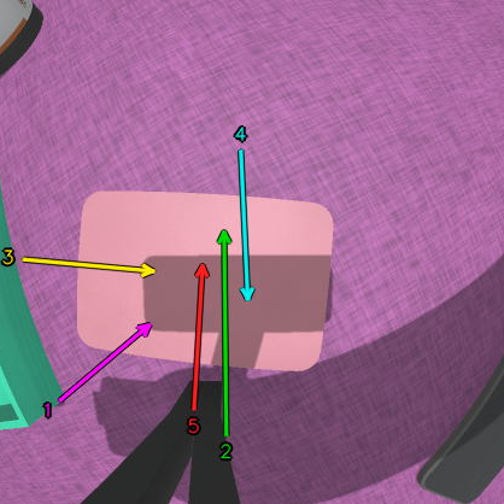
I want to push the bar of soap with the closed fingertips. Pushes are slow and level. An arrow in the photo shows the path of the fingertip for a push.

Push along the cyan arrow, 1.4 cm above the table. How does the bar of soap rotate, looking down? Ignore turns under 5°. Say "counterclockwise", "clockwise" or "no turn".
clockwise

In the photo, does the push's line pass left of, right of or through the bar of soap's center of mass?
Right of it

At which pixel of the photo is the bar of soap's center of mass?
(200, 277)

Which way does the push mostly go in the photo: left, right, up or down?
down

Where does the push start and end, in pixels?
From (240, 151) to (247, 298)
